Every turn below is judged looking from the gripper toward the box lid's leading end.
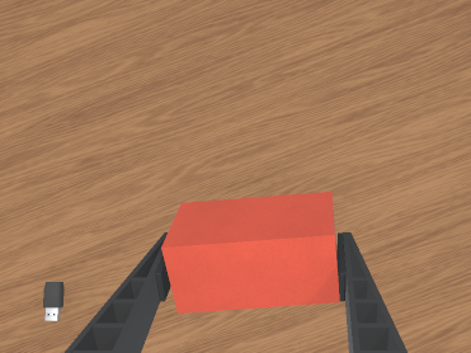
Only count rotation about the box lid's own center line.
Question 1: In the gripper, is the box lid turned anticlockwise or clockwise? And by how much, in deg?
4.9° anticlockwise
